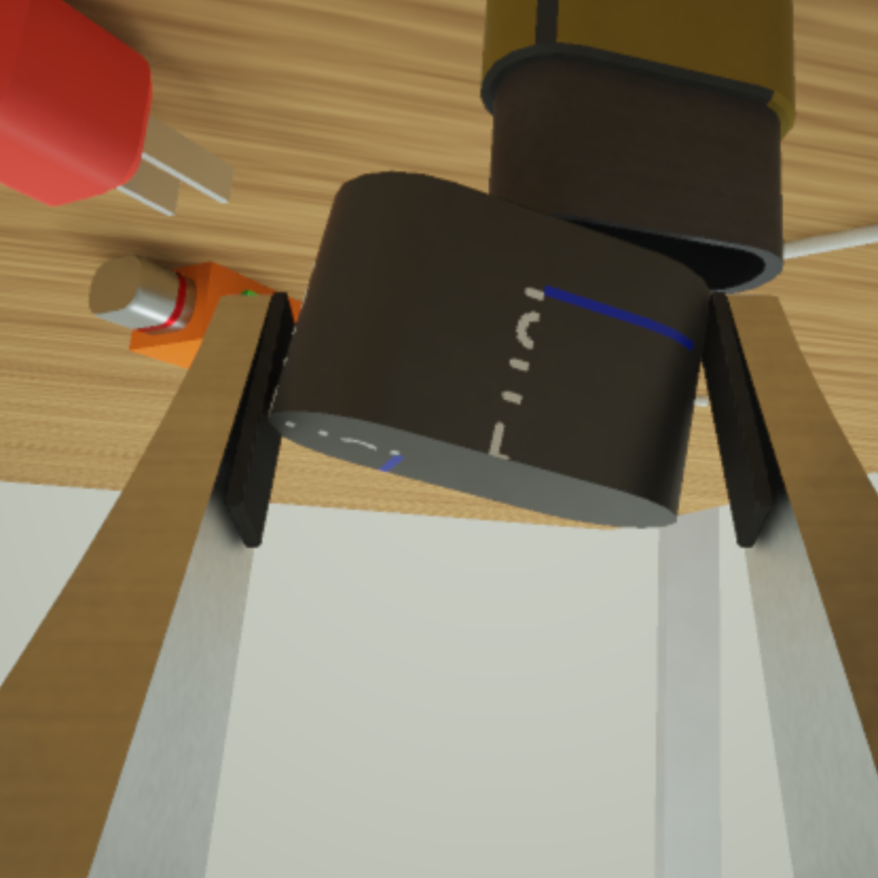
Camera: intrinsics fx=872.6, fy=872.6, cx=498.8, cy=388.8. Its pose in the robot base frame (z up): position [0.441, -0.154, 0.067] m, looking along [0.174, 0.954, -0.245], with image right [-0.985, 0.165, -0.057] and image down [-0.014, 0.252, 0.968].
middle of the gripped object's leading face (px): [524, 258]
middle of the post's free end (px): [635, 258]
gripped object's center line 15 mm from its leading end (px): [487, 421]
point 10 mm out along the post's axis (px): [633, 360]
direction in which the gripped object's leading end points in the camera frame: [0.21, -0.93, 0.29]
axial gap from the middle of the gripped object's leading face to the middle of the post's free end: 3 mm
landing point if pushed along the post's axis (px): [525, 228]
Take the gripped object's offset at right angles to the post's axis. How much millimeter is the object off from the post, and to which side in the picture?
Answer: 10 mm to the left
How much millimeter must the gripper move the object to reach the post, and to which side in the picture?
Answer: 10 mm to the right
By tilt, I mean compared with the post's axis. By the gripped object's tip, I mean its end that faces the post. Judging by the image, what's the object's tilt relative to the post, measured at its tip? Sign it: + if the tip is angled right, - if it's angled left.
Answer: 9°
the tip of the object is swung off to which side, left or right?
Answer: right
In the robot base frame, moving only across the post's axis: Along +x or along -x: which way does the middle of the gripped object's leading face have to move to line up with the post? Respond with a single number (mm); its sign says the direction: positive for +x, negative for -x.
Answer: -9
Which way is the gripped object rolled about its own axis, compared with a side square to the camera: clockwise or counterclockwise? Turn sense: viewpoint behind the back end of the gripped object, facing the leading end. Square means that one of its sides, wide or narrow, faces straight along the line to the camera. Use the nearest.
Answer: clockwise
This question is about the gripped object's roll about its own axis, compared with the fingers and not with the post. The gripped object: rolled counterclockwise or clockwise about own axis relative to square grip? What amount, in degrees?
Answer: clockwise, 17°
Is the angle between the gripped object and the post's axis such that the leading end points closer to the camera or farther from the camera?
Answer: farther
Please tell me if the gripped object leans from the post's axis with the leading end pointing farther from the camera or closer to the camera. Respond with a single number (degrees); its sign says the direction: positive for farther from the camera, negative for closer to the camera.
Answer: +3
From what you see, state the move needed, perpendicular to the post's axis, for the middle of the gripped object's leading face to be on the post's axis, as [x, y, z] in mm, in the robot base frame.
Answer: [-9.4, 6.9, 0.0]
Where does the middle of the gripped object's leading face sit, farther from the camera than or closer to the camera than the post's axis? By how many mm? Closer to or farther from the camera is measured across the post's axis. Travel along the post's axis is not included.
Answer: closer, 6 mm
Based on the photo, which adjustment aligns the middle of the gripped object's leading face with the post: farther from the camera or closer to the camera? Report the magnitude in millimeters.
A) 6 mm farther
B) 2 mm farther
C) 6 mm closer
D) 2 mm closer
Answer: A
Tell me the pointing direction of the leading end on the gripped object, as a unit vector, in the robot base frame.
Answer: [-0.14, 0.07, -0.99]
